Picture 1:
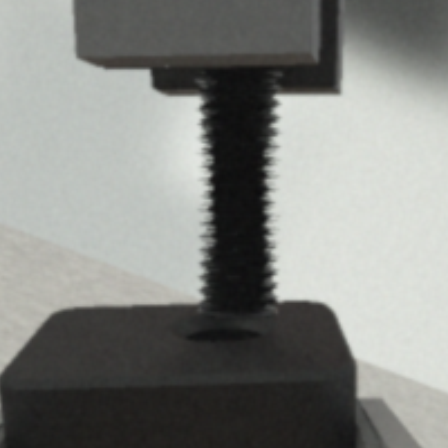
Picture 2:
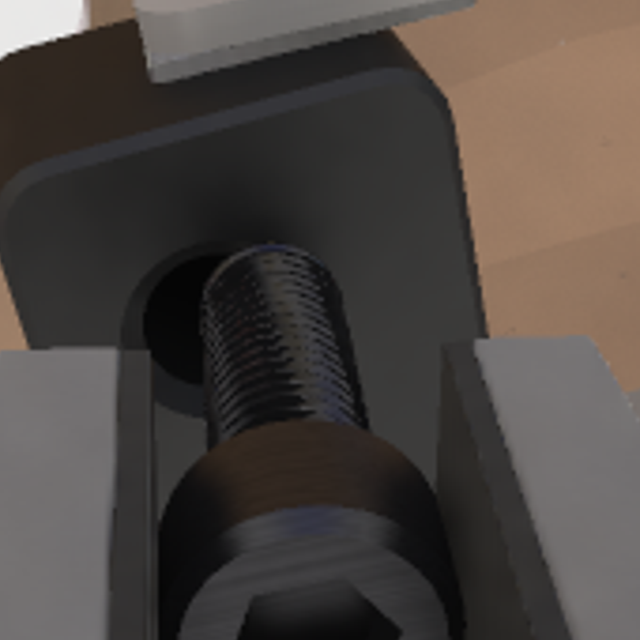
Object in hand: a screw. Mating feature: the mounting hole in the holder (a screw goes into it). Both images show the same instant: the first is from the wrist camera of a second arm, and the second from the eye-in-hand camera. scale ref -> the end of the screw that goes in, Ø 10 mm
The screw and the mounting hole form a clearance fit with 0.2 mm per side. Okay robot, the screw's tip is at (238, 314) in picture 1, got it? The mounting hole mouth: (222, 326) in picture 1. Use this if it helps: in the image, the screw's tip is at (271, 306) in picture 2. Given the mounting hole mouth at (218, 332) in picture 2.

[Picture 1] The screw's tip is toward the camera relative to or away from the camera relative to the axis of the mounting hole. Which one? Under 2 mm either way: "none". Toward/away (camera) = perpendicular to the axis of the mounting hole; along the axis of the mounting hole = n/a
toward
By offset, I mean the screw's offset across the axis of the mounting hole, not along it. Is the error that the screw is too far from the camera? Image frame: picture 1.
No
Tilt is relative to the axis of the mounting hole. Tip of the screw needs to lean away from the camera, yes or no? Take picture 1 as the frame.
Yes
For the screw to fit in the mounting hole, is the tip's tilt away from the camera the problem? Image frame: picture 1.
No
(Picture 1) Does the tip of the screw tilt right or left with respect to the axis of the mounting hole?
left
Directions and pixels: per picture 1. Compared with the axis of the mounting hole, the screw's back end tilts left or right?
right
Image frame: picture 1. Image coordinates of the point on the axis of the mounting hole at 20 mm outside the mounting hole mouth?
(215, 163)
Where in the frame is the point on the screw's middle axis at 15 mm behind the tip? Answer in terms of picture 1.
(238, 187)
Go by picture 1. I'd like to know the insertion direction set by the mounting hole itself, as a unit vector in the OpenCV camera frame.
[0.02, 0.94, 0.34]
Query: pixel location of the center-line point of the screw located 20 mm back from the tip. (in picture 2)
(289, 448)
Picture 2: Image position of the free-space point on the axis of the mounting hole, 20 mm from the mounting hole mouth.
(269, 473)
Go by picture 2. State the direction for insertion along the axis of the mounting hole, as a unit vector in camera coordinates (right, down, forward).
[-0.19, -0.54, 0.82]
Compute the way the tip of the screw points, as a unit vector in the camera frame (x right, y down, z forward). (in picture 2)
[-0.07, -0.54, 0.84]
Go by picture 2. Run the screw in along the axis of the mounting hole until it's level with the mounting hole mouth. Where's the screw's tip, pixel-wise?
(265, 291)
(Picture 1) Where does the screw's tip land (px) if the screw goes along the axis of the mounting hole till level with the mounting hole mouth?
(239, 334)
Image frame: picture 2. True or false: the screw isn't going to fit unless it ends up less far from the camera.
False
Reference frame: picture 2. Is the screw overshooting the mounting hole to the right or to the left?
right
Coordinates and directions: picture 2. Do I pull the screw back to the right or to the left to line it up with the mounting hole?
left
